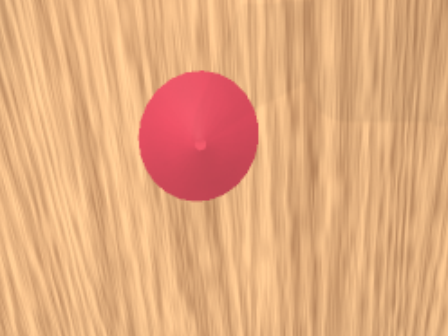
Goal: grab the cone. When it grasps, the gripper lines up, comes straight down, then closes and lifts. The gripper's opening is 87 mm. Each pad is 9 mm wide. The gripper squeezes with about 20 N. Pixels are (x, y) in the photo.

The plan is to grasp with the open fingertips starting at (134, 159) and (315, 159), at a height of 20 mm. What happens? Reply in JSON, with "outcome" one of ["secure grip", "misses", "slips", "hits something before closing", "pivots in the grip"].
{"outcome": "slips"}
